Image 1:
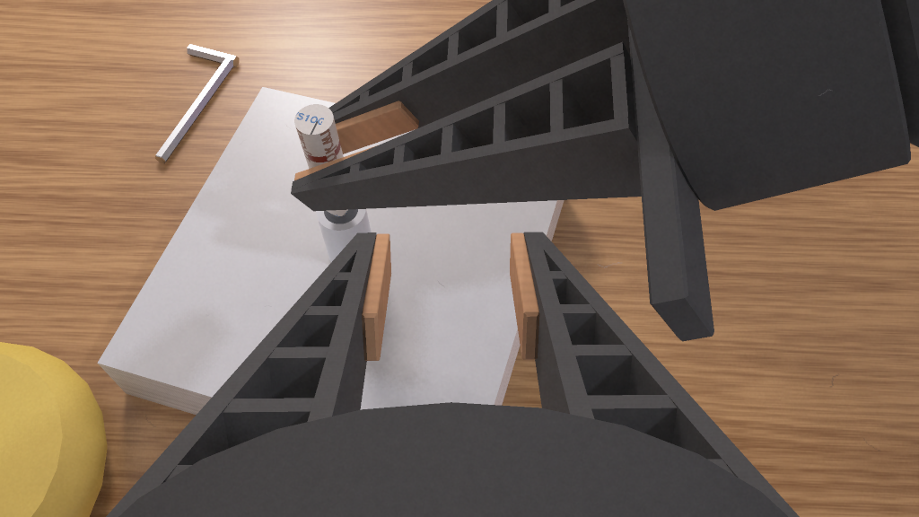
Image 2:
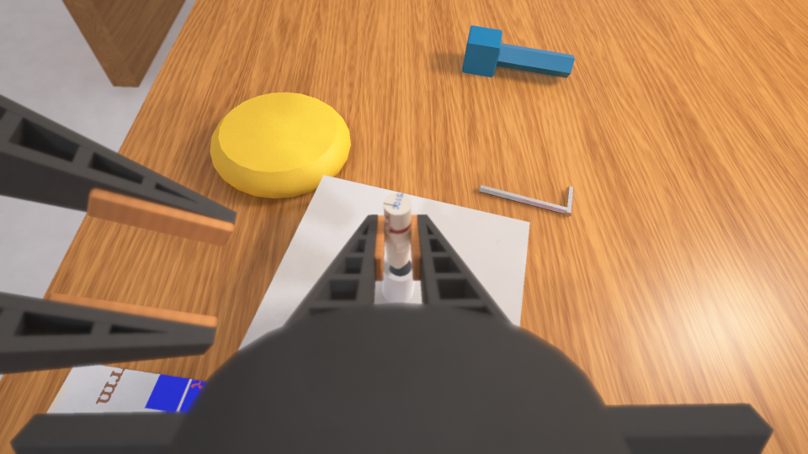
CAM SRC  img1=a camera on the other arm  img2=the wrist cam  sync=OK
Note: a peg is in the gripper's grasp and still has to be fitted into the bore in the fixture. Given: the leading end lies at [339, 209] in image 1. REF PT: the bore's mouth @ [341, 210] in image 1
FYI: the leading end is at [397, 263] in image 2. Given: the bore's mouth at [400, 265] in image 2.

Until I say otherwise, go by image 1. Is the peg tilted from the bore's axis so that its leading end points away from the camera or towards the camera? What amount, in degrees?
Away, 2°
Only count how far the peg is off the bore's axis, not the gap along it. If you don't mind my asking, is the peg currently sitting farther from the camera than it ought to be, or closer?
closer
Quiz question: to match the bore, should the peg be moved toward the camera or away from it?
Away from it
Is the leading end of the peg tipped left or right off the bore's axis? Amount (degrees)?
Right, 1°
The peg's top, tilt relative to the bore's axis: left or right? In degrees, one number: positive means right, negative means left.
-1
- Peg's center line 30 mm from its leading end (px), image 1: [318, 136]
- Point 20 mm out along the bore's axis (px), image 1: [328, 161]
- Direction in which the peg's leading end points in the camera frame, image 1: [0.02, 0.49, 0.87]
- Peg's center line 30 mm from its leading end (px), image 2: [397, 215]
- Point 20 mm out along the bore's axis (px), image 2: [402, 236]
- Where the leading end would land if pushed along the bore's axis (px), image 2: [397, 265]
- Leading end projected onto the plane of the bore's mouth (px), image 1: [340, 212]
